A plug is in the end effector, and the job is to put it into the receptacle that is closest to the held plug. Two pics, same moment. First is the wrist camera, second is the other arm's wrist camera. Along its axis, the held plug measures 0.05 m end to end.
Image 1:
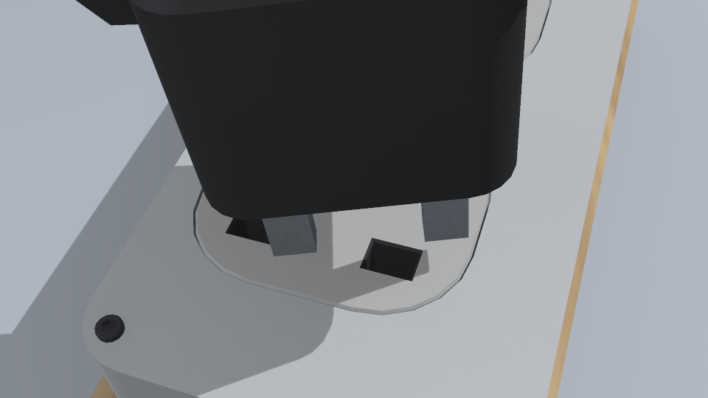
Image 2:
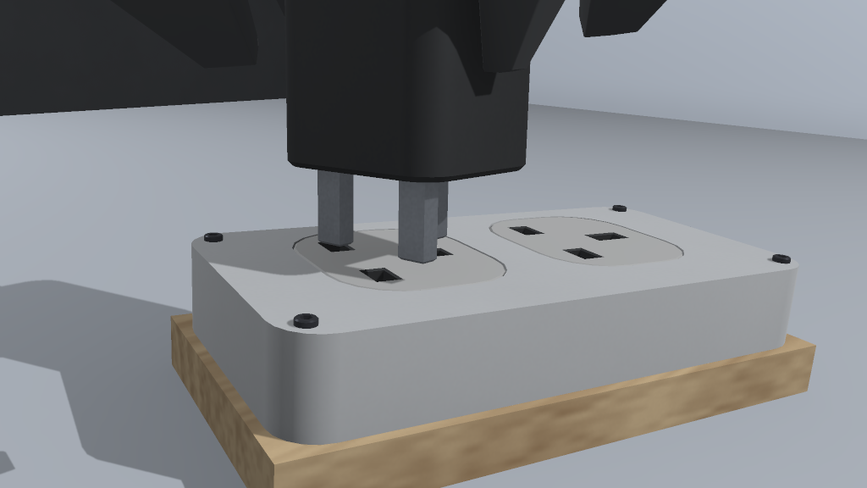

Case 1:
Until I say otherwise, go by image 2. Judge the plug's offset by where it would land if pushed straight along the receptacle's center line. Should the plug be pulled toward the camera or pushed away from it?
pushed
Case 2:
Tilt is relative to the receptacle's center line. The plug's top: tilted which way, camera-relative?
Away from the camera.
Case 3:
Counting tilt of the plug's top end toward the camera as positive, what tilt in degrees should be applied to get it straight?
3°
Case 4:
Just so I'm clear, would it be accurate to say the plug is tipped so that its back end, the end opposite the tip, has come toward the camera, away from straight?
No
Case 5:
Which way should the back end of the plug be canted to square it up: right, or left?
It should be canted right.
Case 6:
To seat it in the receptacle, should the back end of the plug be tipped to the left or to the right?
right
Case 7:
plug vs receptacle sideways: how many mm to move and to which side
2 mm, left
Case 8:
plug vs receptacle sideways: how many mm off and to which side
2 mm, right
